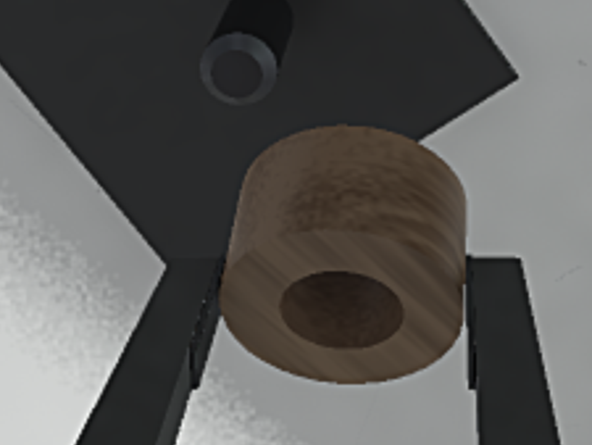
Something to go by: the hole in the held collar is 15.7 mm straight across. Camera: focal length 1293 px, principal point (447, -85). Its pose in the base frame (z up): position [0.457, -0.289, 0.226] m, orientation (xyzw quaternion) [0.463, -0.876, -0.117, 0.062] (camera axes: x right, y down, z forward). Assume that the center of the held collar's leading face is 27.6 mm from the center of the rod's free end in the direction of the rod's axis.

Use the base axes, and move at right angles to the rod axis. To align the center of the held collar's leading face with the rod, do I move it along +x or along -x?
+x
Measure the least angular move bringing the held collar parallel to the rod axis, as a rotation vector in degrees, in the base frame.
[13, 16, 0]
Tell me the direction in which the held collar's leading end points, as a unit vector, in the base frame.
[0.28, -0.23, -0.93]
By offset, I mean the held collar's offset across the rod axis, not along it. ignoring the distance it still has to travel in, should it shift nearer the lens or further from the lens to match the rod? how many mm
nearer the lens, 2.0 mm
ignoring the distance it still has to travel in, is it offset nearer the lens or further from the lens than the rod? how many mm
further from the lens, 2.0 mm
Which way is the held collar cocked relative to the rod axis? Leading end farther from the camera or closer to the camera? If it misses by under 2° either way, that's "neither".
closer
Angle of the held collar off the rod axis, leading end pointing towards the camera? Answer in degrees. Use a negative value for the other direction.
20.7
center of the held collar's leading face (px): (354, 204)
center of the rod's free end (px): (236, 74)
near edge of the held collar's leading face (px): (382, 128)
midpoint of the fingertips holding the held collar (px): (346, 270)
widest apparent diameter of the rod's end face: 52 px
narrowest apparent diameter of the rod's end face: 48 px
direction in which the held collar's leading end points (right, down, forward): [0.03, -0.59, 0.81]
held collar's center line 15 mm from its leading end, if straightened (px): (346, 261)
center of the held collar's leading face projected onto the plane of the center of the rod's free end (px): (366, 120)
